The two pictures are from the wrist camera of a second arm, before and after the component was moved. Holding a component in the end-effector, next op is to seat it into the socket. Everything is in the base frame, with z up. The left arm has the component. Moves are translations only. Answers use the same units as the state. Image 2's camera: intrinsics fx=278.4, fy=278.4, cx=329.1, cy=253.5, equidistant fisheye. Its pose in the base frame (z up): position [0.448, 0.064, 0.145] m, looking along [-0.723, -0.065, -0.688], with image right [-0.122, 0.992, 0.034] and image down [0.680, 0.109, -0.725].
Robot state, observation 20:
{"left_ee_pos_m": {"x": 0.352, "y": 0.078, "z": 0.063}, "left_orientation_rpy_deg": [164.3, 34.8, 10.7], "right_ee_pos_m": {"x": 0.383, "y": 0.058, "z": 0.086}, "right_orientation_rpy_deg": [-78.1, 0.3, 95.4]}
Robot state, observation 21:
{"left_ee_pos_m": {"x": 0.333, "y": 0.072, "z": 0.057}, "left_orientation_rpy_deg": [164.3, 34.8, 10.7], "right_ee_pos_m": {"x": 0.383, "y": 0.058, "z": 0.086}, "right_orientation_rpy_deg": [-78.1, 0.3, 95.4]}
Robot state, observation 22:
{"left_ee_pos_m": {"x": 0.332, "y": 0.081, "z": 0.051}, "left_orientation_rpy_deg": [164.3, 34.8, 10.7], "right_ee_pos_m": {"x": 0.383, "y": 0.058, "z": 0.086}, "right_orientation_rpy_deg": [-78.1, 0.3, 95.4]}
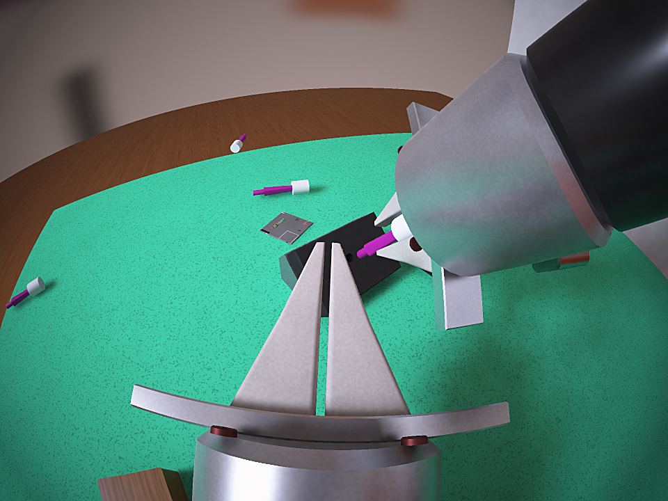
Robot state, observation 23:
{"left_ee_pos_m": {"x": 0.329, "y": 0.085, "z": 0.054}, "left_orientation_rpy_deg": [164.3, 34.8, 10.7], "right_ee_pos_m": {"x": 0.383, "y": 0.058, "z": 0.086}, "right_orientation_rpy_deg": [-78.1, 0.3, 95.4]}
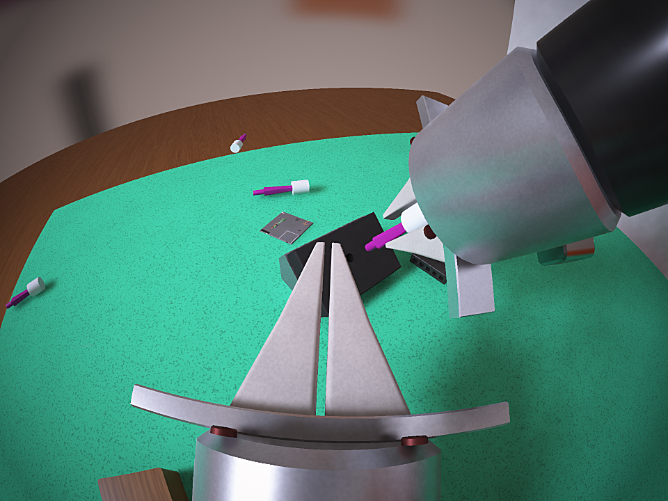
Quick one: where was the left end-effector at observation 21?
{"x": 0.333, "y": 0.072, "z": 0.057}
